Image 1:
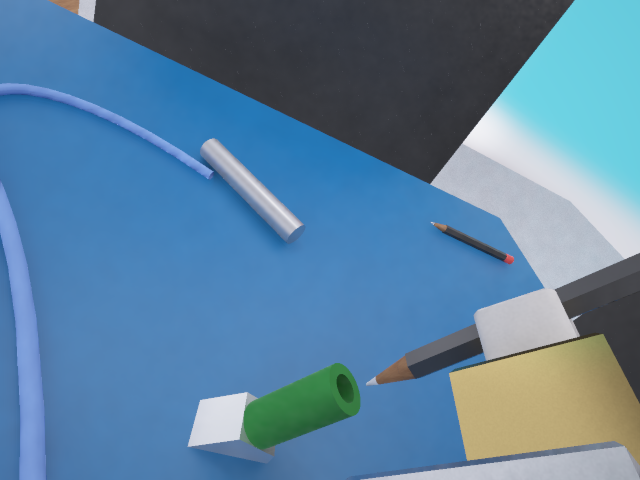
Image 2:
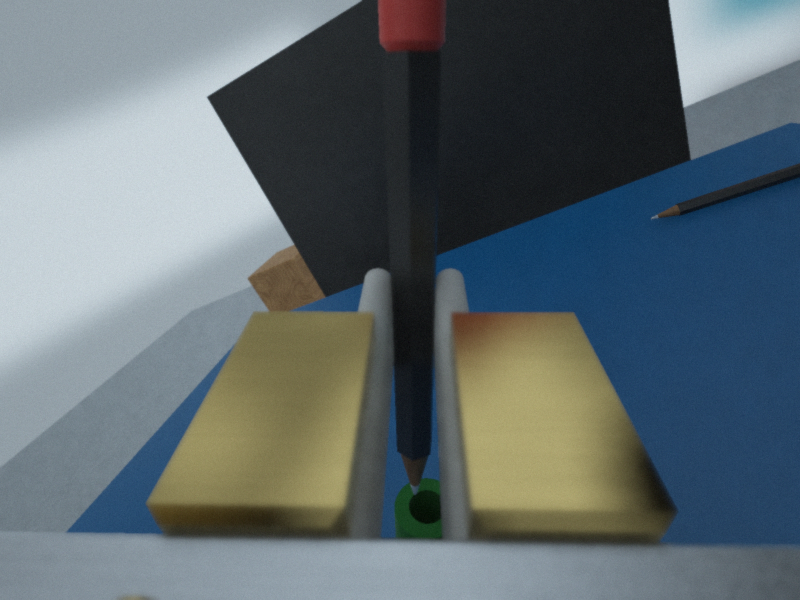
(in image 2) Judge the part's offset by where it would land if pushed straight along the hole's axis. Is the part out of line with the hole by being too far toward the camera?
Yes
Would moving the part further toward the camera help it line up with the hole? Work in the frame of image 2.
No
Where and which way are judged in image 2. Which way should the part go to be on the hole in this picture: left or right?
right
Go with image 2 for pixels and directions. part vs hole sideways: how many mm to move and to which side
2.9 mm, right
